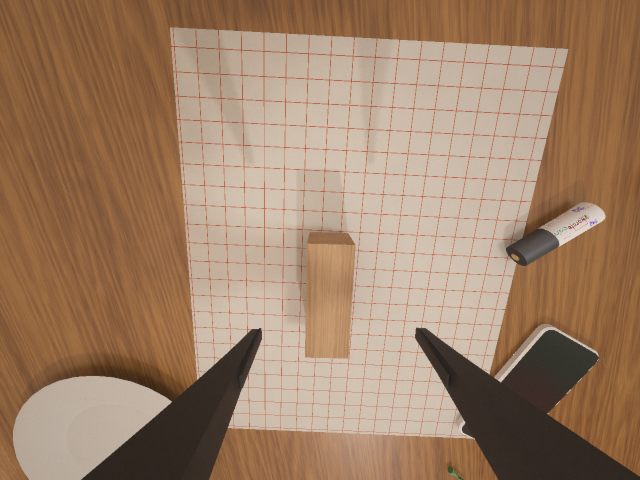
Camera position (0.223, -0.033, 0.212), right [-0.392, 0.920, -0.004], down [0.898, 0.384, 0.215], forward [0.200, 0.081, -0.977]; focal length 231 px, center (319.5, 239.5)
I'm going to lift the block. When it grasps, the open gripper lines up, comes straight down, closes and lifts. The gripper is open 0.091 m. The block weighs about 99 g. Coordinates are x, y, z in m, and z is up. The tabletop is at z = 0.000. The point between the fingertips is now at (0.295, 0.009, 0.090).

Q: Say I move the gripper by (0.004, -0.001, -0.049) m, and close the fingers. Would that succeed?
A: Yes.

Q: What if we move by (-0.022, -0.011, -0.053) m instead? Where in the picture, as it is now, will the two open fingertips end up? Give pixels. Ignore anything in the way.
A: (275, 265) and (389, 264)

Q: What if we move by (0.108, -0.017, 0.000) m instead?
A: (185, 453) and (318, 453)

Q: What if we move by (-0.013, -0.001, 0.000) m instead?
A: (268, 314) and (424, 313)

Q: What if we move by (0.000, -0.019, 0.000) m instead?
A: (231, 321) and (386, 321)
